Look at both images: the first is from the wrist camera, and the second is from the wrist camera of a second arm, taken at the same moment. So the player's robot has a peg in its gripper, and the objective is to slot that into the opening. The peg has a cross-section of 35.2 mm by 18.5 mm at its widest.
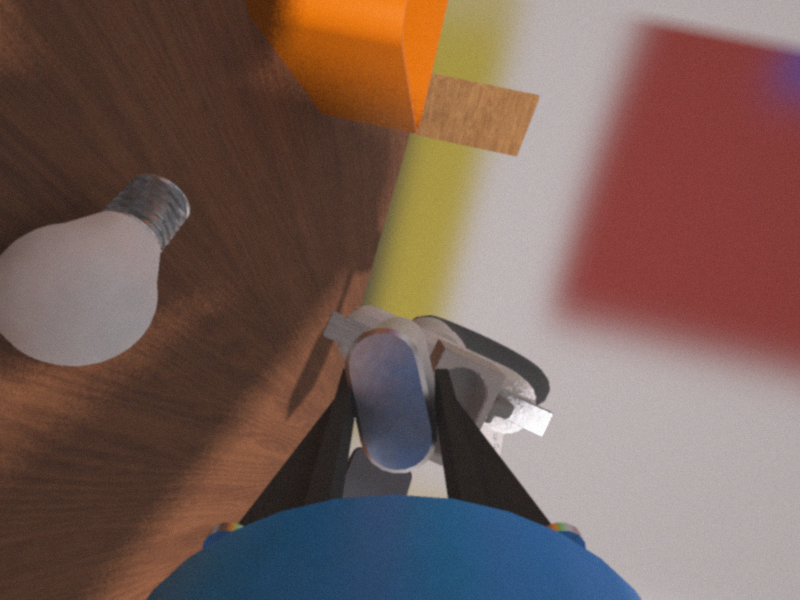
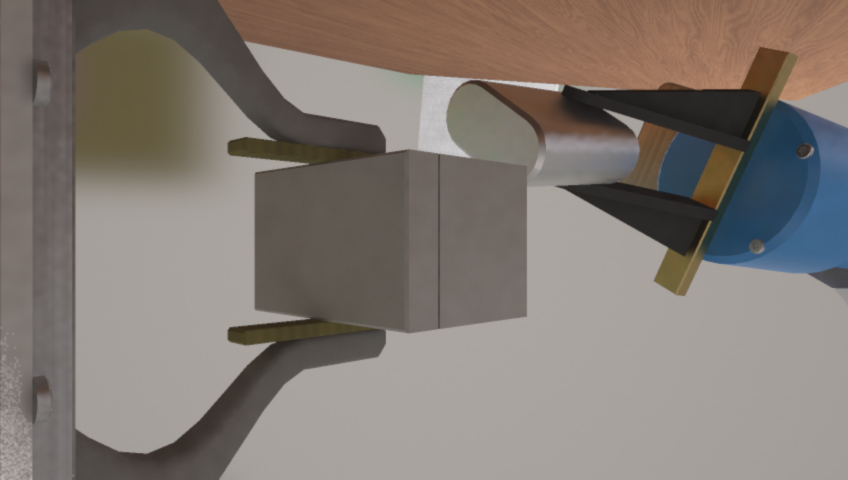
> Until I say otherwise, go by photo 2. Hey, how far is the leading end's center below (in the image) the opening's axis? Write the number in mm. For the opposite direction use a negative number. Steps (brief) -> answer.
Leading end at (489, 132), opening at (440, 241)
Gap along the axis ≈ 31.1 mm
Pushed straight in, it lands at (399, 114)
Its miss has a component of 121.4 px toward the top of the picture
Scale that way ≈ 4.75 px/mm
Offset = 121.4 / 4.75 = 25.6 mm
Answer: -25.6

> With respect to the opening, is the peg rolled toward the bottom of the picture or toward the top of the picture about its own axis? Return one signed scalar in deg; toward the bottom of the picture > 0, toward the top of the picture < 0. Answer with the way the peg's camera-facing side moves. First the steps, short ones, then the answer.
Across its leading end, its midline runs from (476, 159) to (503, 103)
Matched to the opening, that would run from (491, 164) to (487, 100)
So it's rolled about 37° toward the bottom of the picture
Answer: 37

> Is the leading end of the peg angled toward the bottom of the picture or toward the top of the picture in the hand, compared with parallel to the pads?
Down

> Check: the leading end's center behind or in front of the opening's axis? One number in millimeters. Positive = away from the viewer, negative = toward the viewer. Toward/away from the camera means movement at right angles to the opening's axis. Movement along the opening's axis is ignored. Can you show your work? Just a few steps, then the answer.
Photo 2: leading end at (489, 132), opening at (440, 241)
Photo 1: leading end at (403, 368), opening at (452, 411)
Let g be the gap along the axis, d the offset away from photo 2's camera, and s the offset downward in photo 2
s ≈ -25.6 mm
In photo 2 it looks 12.5 mm out along the axis: 0.69 g - 0.72 d - 0.1 s = 12.5
In photo 1 it looks -9.5 mm across the axis (right is positive): 0.63 d + 0.77 s = -9.5
Solving: g = 31.3 mm, d = 16.2 mm
Answer: 16.2

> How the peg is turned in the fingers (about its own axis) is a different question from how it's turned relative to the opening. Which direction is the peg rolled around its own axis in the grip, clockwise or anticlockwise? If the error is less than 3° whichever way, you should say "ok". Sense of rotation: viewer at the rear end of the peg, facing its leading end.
Anticlockwise

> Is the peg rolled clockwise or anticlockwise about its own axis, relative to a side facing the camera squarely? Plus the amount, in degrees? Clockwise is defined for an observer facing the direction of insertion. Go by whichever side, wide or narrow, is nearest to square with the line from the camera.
Anticlockwise, 28°

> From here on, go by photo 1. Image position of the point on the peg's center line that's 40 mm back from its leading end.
(393, 393)

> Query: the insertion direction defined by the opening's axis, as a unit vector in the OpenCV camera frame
[-0.01, -0.05, 1.00]

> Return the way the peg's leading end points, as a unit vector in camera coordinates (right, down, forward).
[0.07, -0.02, 1.00]

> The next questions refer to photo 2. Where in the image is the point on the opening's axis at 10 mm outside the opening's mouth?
(472, 241)

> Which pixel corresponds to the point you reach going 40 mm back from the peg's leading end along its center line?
(575, 136)

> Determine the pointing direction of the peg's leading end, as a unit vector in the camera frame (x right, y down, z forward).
[-0.71, 0.09, -0.70]

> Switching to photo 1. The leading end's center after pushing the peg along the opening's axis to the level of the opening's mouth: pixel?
(402, 354)

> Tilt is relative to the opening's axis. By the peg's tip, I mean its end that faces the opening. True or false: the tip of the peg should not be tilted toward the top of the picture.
False

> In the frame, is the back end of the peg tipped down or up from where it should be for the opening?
up
